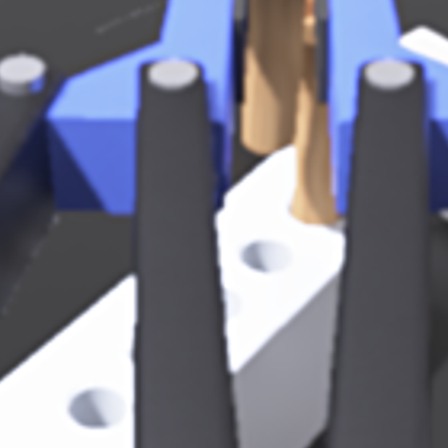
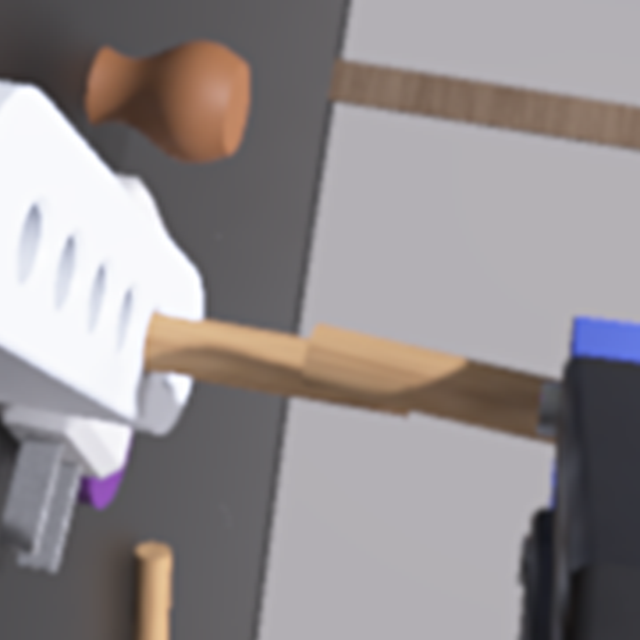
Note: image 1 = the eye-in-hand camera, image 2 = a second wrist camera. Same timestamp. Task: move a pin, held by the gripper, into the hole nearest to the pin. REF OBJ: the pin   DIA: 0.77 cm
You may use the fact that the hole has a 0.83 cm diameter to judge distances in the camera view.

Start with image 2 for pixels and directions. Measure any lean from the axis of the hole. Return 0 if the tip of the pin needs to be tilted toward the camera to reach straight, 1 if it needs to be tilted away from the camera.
0
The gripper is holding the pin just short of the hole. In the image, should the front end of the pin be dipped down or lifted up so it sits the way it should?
down
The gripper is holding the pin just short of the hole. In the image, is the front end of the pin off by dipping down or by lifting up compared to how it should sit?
up
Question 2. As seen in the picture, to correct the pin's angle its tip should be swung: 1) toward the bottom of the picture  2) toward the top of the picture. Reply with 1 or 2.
1
